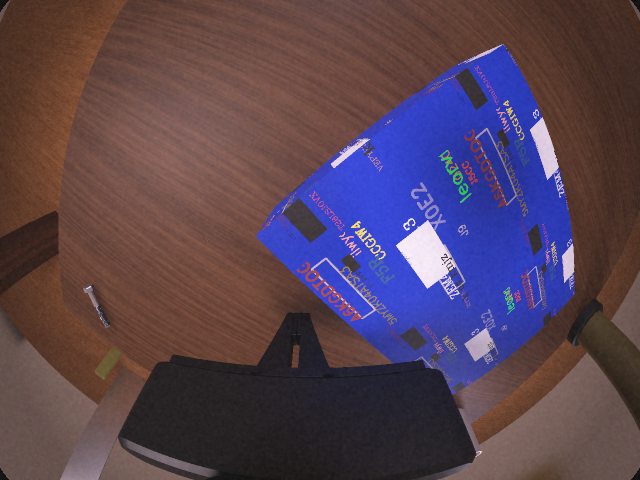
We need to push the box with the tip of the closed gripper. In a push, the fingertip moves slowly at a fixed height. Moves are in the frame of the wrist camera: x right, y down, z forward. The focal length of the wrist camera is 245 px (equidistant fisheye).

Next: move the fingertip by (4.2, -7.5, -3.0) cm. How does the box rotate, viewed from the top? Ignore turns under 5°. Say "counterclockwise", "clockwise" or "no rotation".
clockwise
